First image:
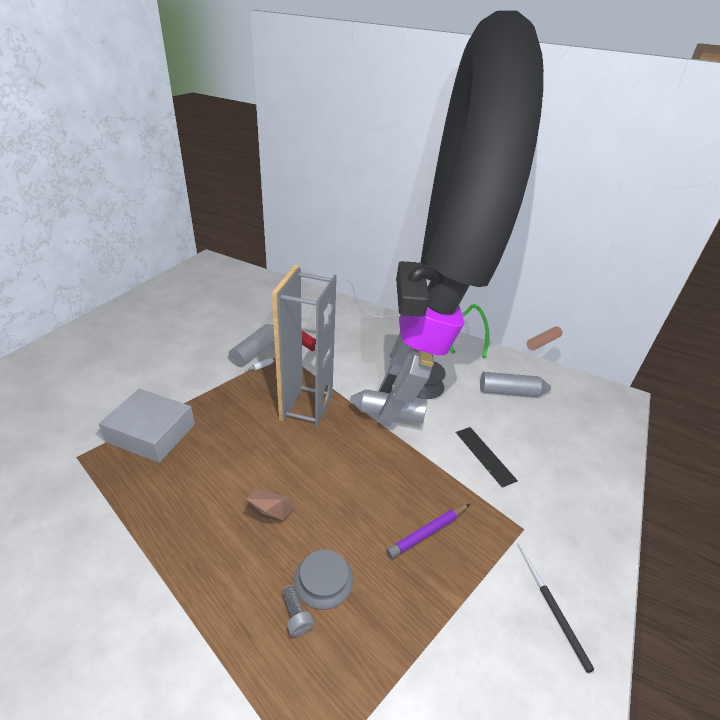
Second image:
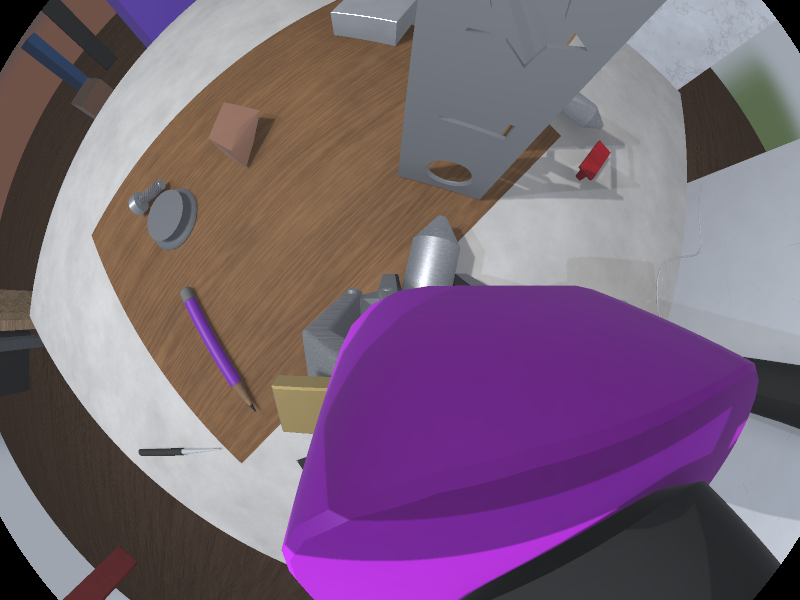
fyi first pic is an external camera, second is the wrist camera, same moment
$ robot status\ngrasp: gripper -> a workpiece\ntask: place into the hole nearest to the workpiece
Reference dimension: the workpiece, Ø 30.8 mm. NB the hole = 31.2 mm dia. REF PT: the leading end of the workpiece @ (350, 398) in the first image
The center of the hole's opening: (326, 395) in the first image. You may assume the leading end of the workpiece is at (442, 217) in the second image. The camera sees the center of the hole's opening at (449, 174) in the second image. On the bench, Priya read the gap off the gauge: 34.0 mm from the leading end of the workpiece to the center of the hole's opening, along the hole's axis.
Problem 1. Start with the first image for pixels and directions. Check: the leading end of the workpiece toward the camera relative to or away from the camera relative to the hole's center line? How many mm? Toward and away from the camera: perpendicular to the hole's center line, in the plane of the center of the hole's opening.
Toward, 0.5 mm

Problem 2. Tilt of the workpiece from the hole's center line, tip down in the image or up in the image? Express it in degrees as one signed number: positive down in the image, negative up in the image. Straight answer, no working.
2

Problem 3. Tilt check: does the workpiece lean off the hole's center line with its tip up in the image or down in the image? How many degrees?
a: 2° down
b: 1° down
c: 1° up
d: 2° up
a

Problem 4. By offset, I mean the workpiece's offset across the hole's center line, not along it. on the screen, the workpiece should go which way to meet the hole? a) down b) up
a

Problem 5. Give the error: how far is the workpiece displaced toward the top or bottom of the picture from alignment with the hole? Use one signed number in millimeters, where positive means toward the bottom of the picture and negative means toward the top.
-3.3 mm

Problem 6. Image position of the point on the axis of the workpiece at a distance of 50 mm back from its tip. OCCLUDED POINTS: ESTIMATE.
(387, 404)

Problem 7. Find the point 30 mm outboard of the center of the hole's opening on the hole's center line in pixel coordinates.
(347, 399)

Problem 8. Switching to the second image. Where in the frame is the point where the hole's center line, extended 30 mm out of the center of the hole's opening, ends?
(439, 212)

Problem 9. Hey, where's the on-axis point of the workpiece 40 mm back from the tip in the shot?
(429, 276)

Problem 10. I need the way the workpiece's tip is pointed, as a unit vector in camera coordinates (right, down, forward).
[0.22, -0.97, 0.07]

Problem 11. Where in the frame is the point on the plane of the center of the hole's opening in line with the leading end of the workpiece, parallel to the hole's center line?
(453, 173)

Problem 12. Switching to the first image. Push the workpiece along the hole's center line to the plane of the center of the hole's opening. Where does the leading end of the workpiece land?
(326, 392)

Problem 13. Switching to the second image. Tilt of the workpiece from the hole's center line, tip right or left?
Left

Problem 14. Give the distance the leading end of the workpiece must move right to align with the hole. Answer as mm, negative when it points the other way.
-2.2

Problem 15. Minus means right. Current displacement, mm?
-2.2 mm

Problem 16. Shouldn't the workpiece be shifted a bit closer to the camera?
No
